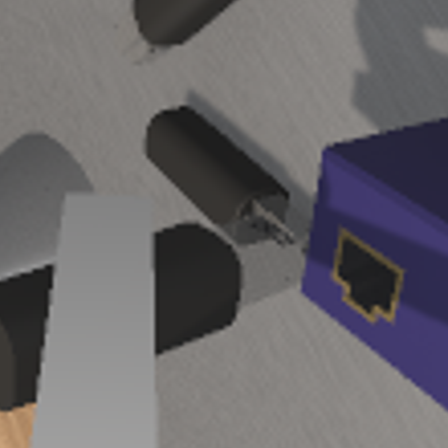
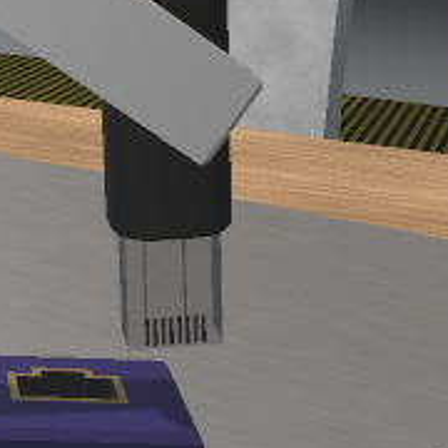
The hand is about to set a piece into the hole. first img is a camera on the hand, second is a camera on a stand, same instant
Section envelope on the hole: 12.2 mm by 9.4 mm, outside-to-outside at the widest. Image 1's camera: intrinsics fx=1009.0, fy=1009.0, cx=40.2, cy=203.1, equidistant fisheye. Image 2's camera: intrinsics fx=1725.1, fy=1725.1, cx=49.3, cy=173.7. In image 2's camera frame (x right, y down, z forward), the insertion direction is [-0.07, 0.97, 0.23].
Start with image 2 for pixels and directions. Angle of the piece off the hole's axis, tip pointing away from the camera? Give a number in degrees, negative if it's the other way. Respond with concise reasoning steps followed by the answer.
If it were straight, the piece would be seen about 72° from end-on
It's seen about 69° from end-on
Its tail end leans 72 - 69 = 3° toward the camera, so its tip points away from the camera
So: 3
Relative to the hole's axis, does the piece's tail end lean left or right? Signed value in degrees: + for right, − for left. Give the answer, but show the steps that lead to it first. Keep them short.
Tip at (171, 338)
30 mm back along its center line: (164, 102)
If it were straight, that would be at (192, 100)
The difference has a component of 27.8 px left
At about 8.38 px/mm, that's 27.8 / 8.38 = 3.3 mm
Its tail end leans asin(3.3 / 30) = 6° that way, so its tip points right
So: -6
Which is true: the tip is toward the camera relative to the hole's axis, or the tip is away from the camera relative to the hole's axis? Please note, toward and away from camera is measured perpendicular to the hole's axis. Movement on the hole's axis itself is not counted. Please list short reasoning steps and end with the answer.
Image 2: tip at (171, 338), hole at (66, 387)
Image 1: tip at (280, 247), hole at (366, 274)
Let g be the gap along the axis, d the offset away from image 2's camera, and s the offset to the right in image 2
s ≈ 12.5 mm
In image 2 it looks 7.1 mm out along the axis: 0.94 g + 0.35 d - 0.01 s = 7.1
In image 1 it looks -8.2 mm across the axis (down is positive): 0.63 d - 0.78 s = -8.2
Solving: g = 6.8 mm, d = 2.5 mm
So: away
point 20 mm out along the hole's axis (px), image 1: (262, 309)
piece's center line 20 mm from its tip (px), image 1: (182, 283)
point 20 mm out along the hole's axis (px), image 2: (78, 232)
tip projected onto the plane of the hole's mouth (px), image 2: (167, 390)
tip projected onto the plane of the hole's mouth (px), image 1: (313, 237)
